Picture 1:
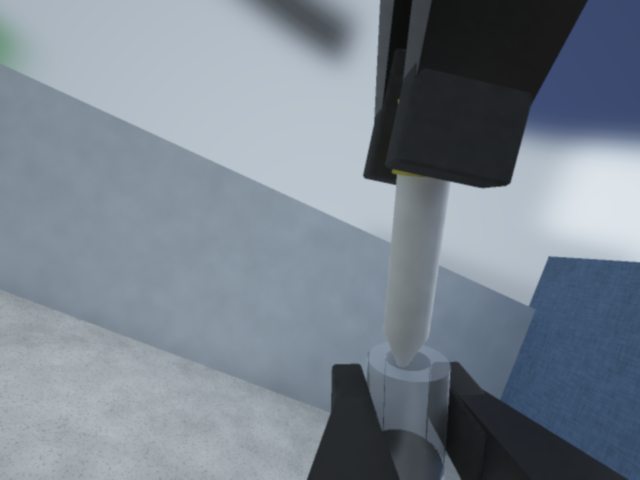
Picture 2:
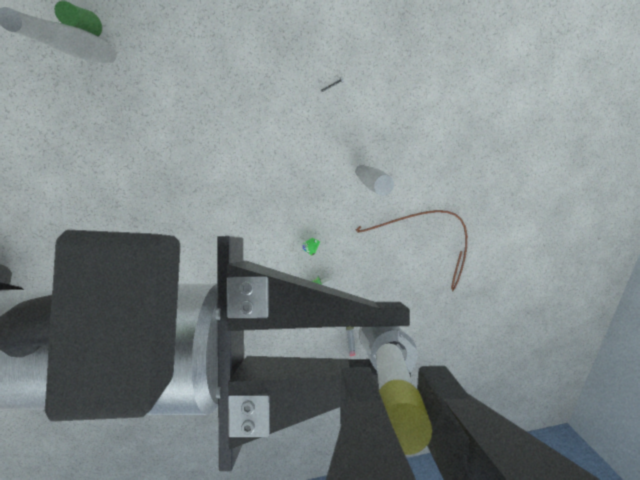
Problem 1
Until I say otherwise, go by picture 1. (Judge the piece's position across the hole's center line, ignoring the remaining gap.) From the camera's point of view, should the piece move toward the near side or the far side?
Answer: Toward the far side.

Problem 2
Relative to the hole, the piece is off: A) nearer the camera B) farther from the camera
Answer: A

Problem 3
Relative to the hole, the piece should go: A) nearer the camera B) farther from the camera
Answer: B

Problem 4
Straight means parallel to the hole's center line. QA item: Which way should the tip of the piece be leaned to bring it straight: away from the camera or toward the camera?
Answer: The tip should be leaned 9.6° toward the camera.

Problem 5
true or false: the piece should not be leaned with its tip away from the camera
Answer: true

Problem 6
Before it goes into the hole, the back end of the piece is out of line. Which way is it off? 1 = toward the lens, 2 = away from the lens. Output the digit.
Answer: 1

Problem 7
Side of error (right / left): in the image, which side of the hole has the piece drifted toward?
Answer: Left

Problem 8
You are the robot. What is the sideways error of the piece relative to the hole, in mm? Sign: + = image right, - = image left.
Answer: -1.3 mm

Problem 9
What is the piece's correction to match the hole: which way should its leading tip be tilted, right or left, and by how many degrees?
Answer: Right, 3.6 degrees
